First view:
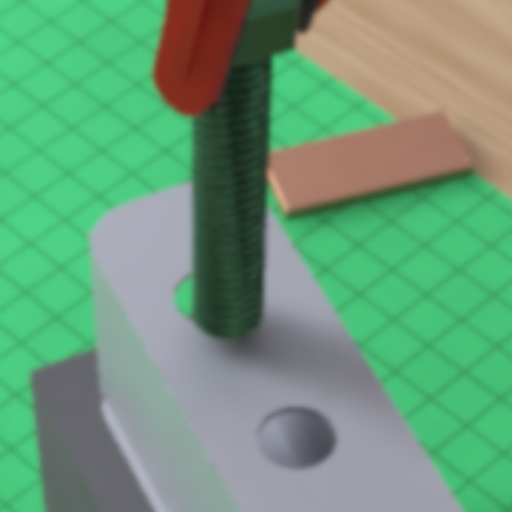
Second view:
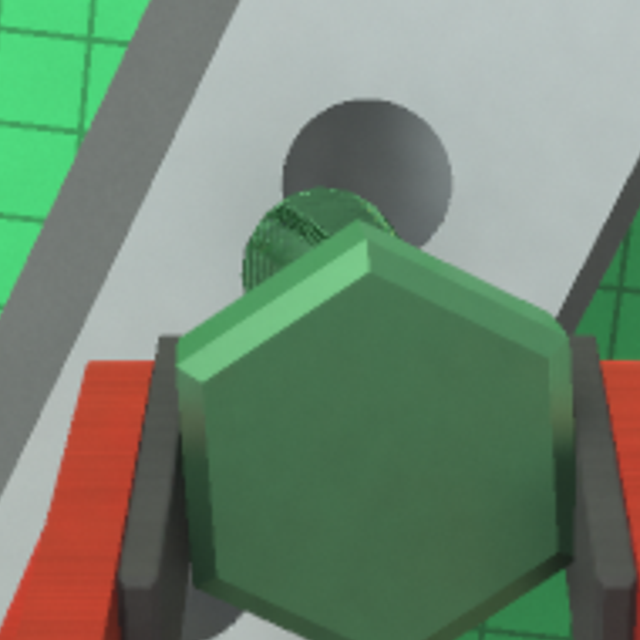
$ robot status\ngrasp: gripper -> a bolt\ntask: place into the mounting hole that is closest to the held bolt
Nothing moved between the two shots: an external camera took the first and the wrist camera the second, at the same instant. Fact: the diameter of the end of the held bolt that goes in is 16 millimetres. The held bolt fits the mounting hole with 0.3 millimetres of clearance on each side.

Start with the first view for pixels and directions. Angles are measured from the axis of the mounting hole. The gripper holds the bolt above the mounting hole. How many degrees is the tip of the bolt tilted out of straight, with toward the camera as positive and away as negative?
+3°
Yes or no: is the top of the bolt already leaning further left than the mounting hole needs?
no
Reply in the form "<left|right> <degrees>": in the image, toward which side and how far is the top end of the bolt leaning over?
right 2
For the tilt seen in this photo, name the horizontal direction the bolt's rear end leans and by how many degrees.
Right, 2°
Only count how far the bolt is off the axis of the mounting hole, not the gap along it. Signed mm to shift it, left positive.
3.2 mm
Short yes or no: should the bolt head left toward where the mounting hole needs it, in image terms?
Yes
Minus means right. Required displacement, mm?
3.2 mm
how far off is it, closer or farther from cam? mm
closer, 8.2 mm
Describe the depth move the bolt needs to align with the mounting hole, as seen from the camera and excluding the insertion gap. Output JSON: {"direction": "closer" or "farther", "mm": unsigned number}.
{"direction": "farther", "mm": 8.2}
